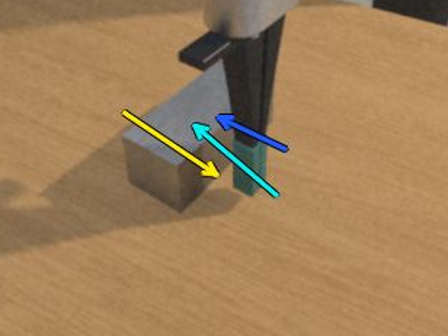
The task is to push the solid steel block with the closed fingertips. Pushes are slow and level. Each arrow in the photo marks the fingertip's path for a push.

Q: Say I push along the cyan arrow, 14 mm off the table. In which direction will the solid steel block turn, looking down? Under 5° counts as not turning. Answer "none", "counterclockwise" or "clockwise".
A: none
